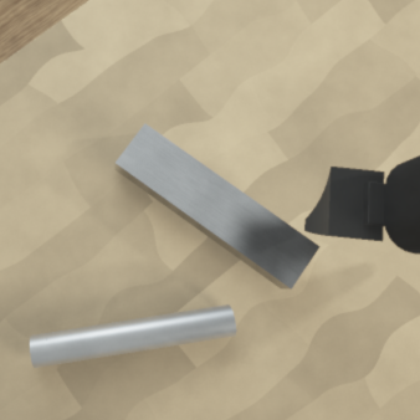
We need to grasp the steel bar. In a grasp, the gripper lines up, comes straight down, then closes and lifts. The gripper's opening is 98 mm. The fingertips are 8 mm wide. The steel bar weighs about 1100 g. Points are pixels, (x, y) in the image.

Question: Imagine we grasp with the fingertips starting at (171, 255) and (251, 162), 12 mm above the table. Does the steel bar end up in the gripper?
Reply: Yes
